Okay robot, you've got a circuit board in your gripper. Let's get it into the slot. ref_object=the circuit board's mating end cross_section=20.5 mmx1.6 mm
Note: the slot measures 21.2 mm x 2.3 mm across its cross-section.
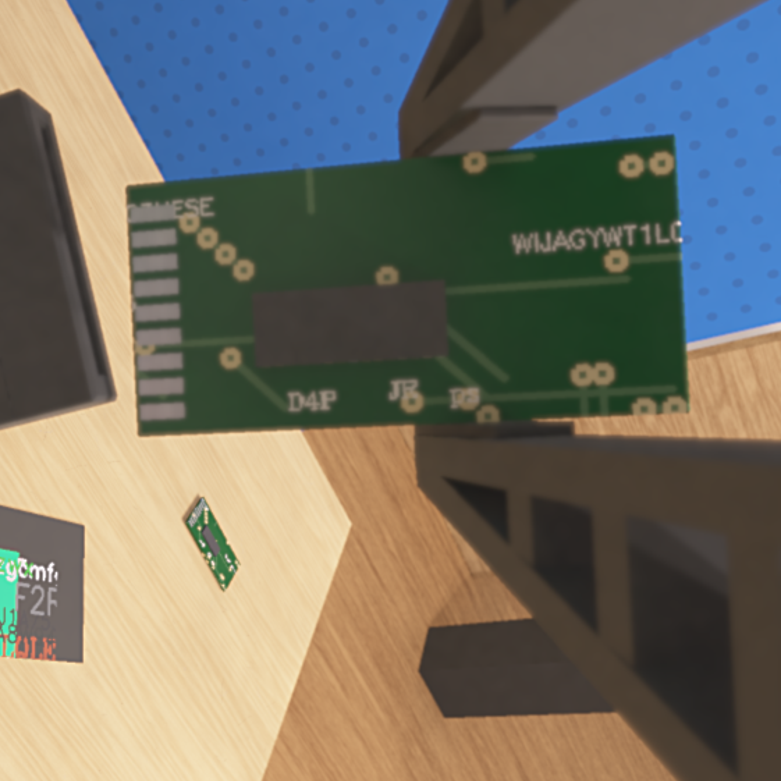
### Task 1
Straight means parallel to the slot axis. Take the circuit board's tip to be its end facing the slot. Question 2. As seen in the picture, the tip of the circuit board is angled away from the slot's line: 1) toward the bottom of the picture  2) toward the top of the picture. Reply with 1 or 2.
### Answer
2
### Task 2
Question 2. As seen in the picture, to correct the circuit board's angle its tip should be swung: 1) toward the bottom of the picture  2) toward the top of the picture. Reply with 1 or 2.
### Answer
1
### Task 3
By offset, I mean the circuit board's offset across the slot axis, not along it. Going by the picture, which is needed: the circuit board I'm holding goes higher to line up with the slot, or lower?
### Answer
higher
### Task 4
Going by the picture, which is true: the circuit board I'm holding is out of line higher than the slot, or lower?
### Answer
lower
